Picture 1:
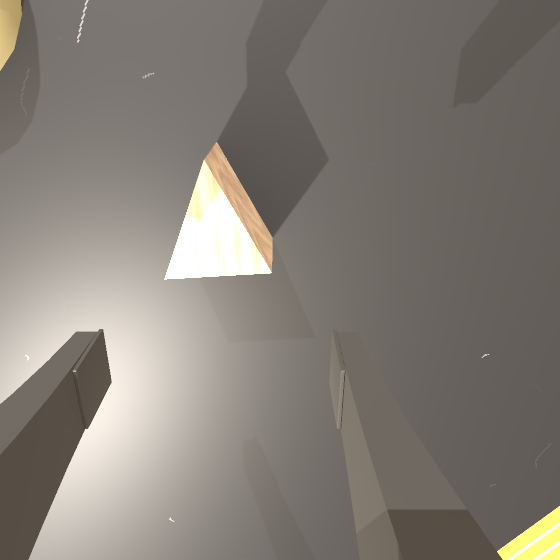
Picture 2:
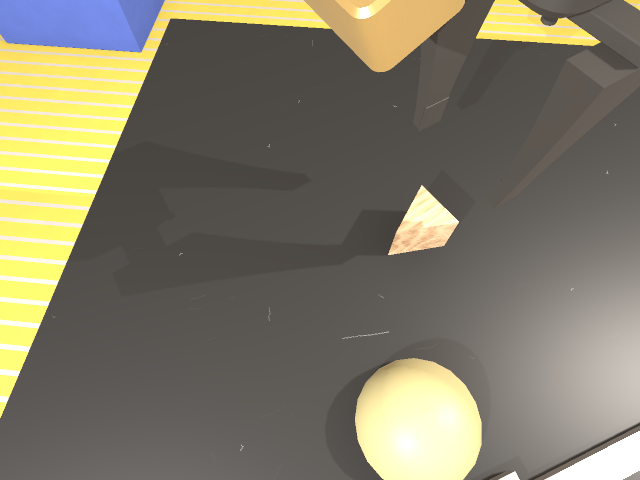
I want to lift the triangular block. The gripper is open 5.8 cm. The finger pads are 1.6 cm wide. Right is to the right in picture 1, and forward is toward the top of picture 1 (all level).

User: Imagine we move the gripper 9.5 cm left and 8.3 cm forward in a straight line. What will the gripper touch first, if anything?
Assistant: Nothing
